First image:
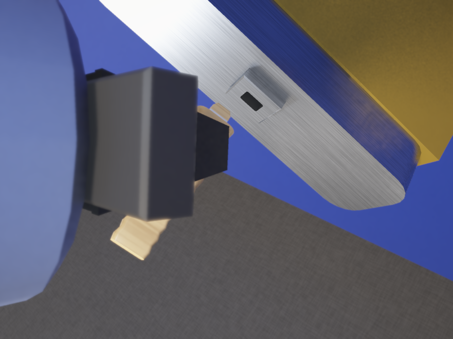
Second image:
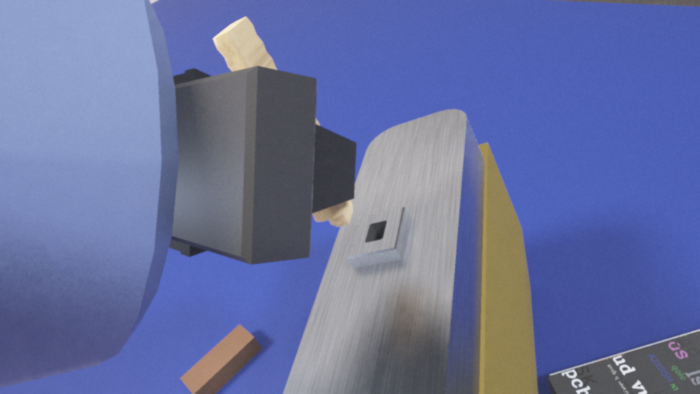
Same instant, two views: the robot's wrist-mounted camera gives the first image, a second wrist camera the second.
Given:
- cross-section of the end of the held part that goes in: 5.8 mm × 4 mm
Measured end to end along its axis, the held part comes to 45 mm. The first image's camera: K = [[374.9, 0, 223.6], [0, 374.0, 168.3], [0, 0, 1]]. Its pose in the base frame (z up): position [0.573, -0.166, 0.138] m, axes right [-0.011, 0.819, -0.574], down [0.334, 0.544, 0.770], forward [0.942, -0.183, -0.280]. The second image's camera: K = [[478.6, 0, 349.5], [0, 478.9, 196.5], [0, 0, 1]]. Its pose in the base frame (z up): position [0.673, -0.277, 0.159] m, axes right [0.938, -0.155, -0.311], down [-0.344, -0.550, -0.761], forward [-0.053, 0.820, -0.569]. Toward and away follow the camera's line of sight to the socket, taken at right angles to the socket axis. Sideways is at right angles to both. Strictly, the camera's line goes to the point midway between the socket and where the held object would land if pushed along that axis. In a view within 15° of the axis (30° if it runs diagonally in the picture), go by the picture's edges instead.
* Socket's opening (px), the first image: (251, 101)
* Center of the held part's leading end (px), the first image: (222, 109)
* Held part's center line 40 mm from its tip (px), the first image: (139, 231)
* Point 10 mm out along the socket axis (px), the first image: (234, 125)
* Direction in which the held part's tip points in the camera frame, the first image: [0.48, -0.77, 0.41]
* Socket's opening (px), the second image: (376, 231)
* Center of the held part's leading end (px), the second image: (345, 219)
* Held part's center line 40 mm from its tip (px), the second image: (245, 52)
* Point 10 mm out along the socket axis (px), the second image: (356, 200)
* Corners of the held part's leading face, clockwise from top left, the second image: (341, 215), (352, 212), (349, 224), (337, 227)
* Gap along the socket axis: 9.7 mm
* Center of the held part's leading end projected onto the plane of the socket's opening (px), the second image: (365, 250)
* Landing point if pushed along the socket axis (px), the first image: (239, 86)

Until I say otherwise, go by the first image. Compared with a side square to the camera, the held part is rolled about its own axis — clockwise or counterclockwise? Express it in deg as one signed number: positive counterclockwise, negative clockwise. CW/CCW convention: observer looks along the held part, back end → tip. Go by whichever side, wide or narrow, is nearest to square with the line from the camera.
-5

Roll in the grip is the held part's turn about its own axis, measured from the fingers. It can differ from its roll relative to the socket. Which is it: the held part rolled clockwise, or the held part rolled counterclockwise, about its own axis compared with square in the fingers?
Counterclockwise

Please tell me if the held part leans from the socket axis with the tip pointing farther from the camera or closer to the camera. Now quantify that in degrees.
Closer, 1°

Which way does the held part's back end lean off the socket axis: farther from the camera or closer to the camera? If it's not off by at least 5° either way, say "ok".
ok

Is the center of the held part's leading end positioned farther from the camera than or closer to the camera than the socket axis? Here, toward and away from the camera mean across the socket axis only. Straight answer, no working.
Closer

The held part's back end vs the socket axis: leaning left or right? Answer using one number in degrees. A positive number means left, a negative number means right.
-3

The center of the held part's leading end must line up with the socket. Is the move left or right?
Right

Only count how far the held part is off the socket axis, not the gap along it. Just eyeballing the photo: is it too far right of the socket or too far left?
It's too far left.

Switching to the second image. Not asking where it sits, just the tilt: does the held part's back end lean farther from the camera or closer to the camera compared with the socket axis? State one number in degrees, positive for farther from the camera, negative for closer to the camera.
2

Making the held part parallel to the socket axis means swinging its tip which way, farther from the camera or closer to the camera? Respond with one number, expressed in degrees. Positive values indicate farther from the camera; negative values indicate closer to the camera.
2
